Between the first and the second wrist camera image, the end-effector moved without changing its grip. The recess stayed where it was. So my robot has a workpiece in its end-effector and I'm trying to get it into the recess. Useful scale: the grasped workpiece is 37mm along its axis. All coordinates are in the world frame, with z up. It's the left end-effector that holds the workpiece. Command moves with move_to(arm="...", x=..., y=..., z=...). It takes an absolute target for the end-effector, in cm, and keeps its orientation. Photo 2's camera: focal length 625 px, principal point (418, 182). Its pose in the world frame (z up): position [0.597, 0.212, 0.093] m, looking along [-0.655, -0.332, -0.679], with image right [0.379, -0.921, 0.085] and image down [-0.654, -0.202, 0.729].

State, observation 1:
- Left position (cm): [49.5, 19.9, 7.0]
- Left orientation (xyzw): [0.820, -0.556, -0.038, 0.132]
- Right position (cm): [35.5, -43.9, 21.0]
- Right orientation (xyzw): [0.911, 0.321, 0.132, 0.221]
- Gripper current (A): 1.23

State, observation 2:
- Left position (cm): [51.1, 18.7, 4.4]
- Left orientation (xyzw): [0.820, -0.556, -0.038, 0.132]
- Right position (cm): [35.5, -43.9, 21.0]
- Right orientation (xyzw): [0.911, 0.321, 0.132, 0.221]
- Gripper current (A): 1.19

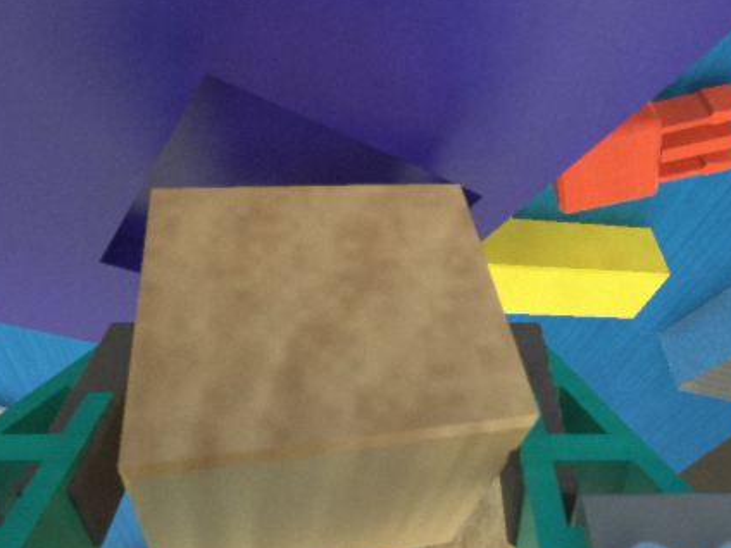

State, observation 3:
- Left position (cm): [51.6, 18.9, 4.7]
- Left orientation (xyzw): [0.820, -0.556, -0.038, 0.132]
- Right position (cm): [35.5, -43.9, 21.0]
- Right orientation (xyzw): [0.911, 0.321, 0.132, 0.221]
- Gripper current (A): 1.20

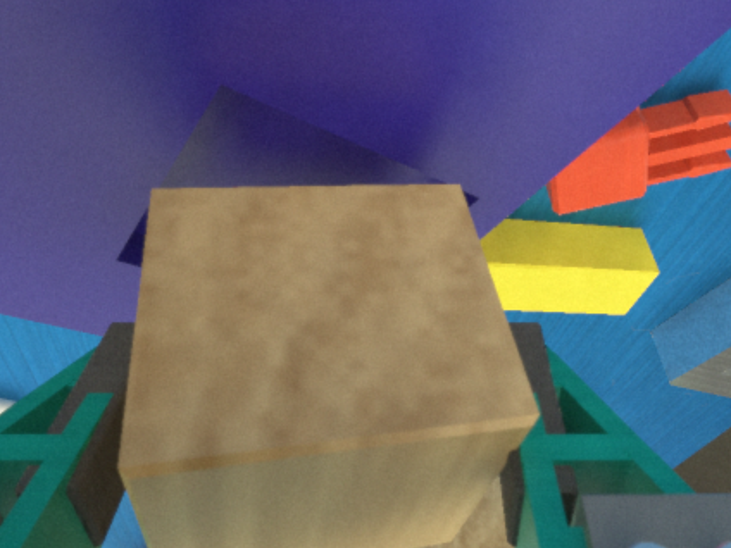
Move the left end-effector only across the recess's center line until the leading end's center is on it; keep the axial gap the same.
move_to(arm="left", x=51.2, y=19.1, z=4.7)
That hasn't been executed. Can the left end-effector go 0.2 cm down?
move_to(arm="left", x=51.6, y=18.9, z=4.5)
